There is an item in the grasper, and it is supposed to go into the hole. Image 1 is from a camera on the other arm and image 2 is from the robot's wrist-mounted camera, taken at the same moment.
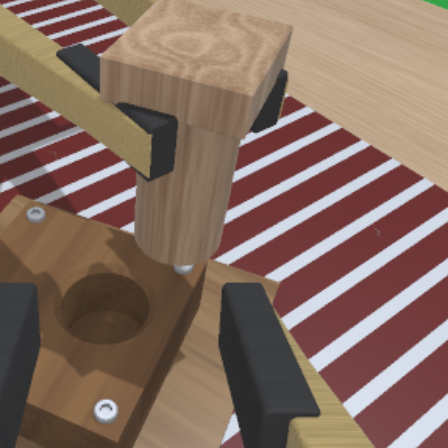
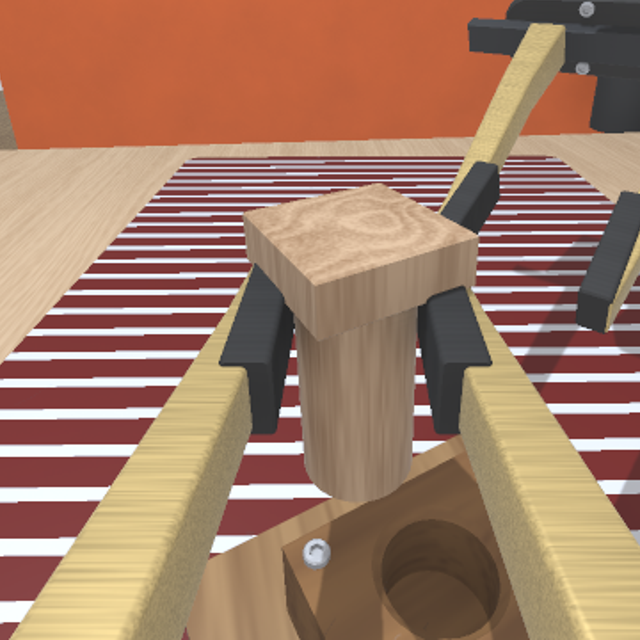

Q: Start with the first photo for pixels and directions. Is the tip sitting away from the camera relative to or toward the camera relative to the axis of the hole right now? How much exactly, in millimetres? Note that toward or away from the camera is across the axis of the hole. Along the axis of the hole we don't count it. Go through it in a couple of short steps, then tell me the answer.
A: The first photo: tip at [176, 239], hole at [105, 301]
The second photo: tip at [358, 462], hole at [440, 566]
Let g be the gap along the axis, d the offset away from the first photo's camera, and s the offset to the right in the first photo
s ≈ 17.9 mm
In the first photo it looks 15.1 mm out along the axis: 0.62 g + 0.78 d - 0.07 s = 15.1
In the second photo it looks 14.5 mm out along the axis: 0.56 g - 0.75 d + 0.34 s = 14.5
Solving: g = 20.9 mm, d = 4.4 mm
Final answer: Away, 4.4 mm
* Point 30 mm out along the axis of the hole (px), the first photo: [103, 221]
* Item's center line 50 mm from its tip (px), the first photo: [199, 55]
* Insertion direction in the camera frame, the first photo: [-0.02, 0.69, 0.72]
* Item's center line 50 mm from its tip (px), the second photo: [354, 239]
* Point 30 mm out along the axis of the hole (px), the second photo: [450, 458]
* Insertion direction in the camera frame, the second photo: [0.00, 0.92, 0.39]
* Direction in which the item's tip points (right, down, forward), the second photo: [0.01, 0.92, 0.39]
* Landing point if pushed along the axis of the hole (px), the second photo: [358, 532]
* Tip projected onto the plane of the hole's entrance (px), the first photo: [170, 291]
